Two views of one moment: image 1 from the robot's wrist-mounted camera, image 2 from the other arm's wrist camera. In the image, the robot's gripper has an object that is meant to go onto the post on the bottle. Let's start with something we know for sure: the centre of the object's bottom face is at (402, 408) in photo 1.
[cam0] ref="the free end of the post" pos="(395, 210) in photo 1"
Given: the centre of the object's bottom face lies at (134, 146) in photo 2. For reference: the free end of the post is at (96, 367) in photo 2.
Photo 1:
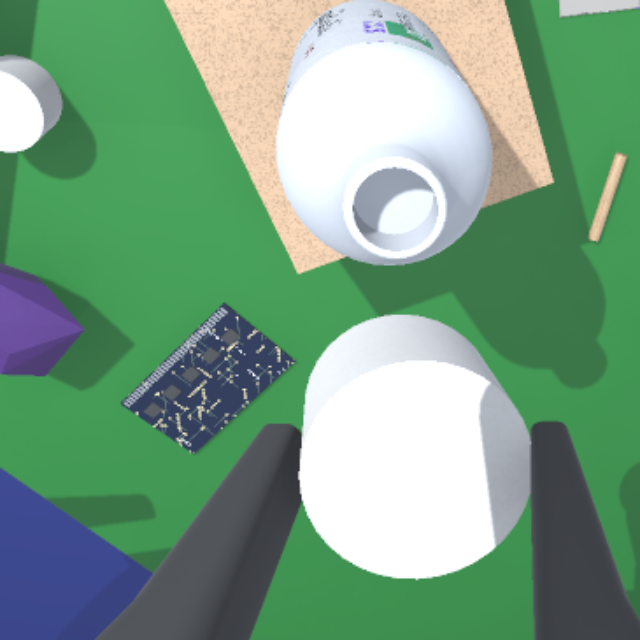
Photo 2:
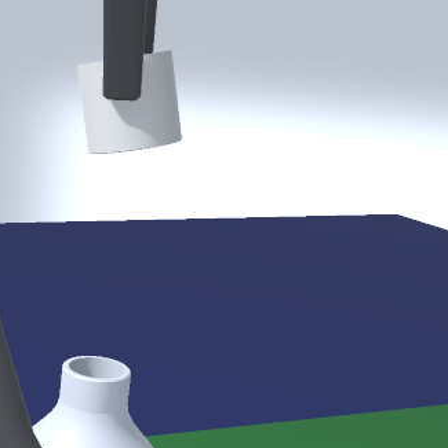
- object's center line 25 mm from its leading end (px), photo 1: (418, 467)
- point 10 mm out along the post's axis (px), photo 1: (398, 225)
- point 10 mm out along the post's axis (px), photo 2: (99, 340)
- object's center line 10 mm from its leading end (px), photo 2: (130, 114)
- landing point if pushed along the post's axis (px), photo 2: (110, 374)
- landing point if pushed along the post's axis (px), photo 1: (379, 233)
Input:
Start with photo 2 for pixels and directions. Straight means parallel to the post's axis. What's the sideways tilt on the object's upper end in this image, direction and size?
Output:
Left, 13°
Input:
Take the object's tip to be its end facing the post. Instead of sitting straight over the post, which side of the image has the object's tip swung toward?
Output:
Right
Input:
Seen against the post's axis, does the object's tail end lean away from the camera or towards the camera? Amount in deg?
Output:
away, 3 degrees
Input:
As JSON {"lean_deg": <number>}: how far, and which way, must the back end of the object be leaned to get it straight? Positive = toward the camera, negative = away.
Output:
{"lean_deg": 3}
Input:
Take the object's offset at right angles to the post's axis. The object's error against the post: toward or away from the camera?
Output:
Toward
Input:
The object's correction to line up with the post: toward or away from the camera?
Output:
Away
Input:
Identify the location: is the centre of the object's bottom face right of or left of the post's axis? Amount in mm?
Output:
right, 5 mm
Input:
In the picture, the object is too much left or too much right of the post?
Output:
Too much right
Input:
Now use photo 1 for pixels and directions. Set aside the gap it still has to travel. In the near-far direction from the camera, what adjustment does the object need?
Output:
Move it nearer the camera.
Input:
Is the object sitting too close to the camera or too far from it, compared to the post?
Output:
Too far
